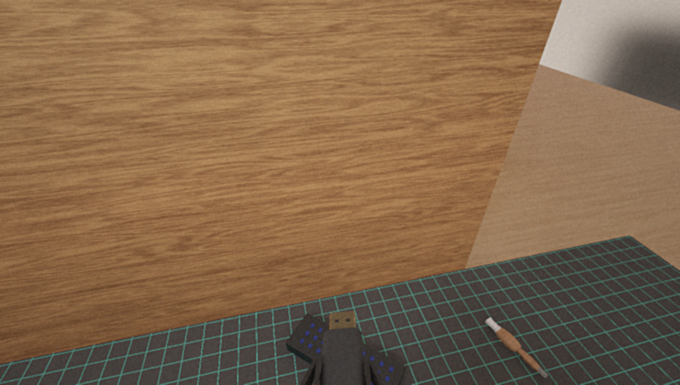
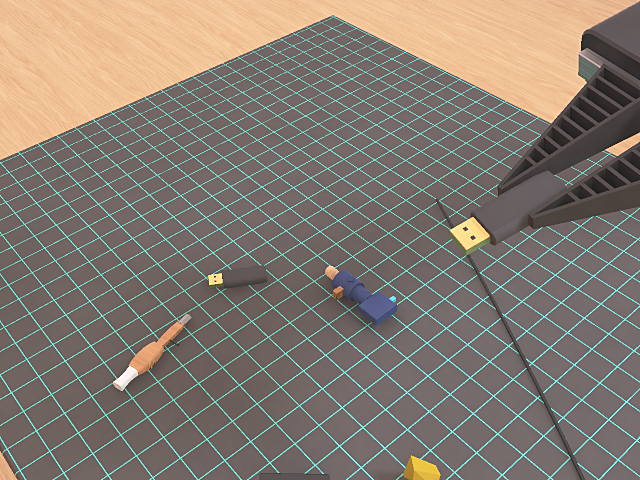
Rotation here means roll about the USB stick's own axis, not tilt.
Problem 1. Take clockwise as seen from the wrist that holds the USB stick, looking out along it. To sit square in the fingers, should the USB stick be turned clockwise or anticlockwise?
Clockwise
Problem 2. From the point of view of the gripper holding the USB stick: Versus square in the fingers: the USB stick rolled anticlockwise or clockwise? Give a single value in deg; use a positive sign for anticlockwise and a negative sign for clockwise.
7.1
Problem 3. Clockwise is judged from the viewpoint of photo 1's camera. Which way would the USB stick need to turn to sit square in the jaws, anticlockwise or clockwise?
Clockwise
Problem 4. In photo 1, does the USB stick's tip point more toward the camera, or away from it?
Away
